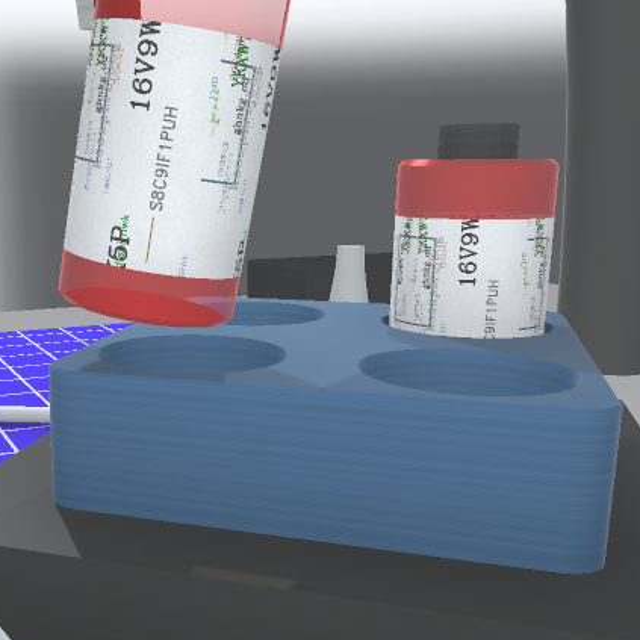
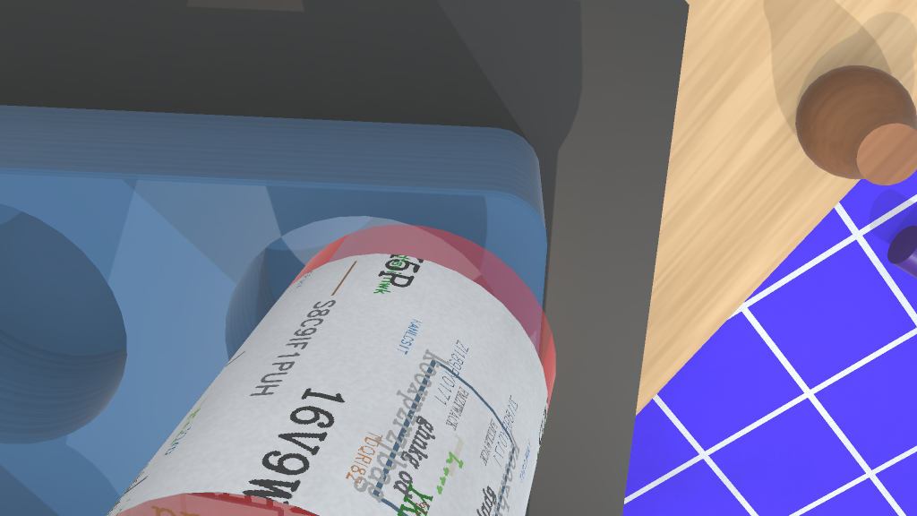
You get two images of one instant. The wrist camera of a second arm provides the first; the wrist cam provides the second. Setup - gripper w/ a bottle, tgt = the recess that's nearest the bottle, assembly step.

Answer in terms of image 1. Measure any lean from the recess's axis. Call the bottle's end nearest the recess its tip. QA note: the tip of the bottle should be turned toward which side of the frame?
Right

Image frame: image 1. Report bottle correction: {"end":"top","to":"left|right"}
{"end":"top","to":"left"}

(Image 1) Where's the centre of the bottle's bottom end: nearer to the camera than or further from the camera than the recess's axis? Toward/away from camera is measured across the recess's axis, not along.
Nearer

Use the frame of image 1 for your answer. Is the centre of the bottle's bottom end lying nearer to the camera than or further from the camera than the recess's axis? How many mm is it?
5 mm nearer

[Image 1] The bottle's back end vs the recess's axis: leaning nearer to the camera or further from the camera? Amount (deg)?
2 degrees nearer
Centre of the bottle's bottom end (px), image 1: (144, 306)
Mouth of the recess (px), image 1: (191, 352)
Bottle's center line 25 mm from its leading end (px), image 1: (157, 226)
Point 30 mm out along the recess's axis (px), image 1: (191, 258)
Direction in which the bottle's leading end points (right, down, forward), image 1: [-0.15, 0.96, 0.25]
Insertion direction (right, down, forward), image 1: [0.01, 0.98, 0.22]
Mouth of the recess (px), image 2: (366, 346)
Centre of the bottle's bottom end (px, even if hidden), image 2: (418, 348)
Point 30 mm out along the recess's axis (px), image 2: (346, 427)
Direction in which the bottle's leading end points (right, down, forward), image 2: [0.20, -0.42, 0.88]
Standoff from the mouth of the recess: 16 mm
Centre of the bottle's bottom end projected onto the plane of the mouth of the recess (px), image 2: (424, 310)
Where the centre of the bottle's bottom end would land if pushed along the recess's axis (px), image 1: (145, 355)
